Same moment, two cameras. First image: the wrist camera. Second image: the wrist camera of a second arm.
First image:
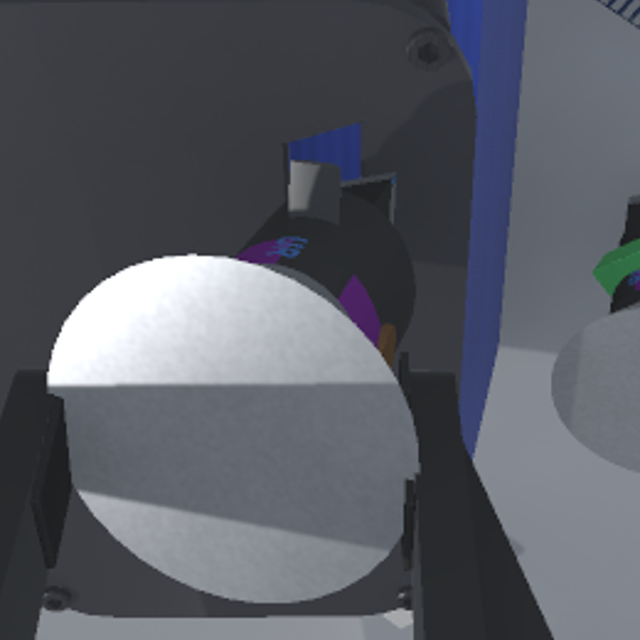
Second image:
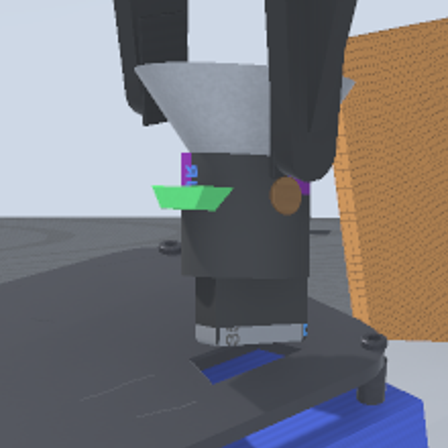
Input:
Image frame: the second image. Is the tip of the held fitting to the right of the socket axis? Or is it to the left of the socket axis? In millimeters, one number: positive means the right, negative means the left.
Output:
0.5
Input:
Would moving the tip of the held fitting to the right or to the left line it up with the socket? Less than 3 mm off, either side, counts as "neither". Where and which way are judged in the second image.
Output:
neither
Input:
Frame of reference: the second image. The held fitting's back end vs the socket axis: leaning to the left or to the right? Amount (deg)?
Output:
0°
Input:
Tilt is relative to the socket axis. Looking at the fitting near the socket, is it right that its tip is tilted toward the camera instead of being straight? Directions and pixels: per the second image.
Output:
Yes
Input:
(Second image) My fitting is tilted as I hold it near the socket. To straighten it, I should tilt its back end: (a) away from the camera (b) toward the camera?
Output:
b
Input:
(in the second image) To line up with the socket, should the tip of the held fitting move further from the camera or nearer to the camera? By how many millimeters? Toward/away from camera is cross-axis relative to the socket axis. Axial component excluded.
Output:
Further, 4.8 mm
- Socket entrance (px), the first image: (325, 197)
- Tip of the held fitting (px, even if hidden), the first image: (359, 244)
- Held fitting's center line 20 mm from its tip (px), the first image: (305, 323)
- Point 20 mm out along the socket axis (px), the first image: (322, 313)
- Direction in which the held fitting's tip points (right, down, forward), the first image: [0.28, -0.40, 0.87]
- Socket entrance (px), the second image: (243, 355)
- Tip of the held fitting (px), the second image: (246, 341)
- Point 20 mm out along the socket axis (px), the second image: (244, 243)
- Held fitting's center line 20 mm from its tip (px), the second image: (246, 216)
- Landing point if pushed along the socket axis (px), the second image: (246, 368)
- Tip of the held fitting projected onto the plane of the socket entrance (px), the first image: (359, 217)
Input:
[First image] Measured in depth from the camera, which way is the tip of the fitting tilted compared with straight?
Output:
Away from the camera
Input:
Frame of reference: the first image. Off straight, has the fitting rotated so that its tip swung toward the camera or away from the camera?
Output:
Away from the camera
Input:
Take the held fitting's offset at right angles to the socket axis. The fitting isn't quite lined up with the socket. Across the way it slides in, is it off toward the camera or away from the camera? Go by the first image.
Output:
away
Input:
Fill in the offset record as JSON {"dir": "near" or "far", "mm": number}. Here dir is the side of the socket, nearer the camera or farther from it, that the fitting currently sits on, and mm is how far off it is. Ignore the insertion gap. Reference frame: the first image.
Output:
{"dir": "far", "mm": 2.8}
